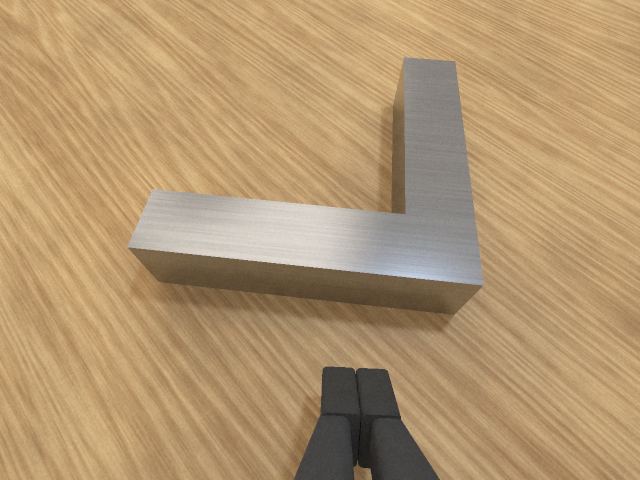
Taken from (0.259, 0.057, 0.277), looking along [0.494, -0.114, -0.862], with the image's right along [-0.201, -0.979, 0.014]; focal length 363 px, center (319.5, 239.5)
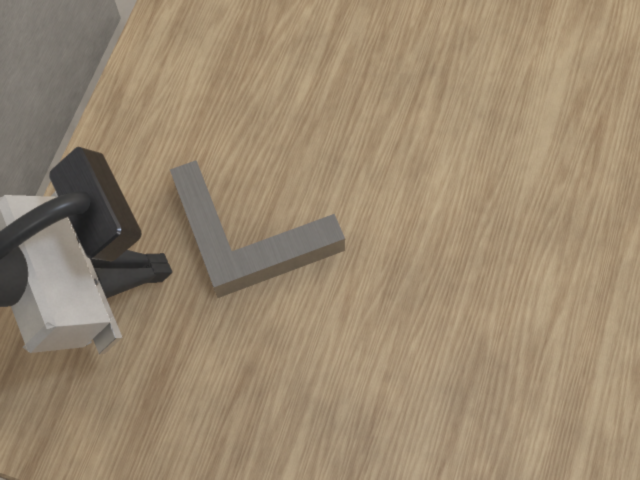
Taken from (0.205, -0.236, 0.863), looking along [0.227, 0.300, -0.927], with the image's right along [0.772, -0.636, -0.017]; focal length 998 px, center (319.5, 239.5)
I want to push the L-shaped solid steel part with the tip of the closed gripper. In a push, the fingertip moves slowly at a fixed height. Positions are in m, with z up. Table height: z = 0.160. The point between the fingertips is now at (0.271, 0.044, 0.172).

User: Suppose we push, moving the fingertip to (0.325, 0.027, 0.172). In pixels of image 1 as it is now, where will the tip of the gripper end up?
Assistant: (361, 216)

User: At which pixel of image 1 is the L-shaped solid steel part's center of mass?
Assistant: (364, 203)

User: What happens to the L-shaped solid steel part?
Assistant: It slides along with almost no turn.

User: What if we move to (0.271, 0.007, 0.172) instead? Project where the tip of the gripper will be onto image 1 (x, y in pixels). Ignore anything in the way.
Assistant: (483, 363)

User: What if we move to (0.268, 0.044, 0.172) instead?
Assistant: (356, 402)
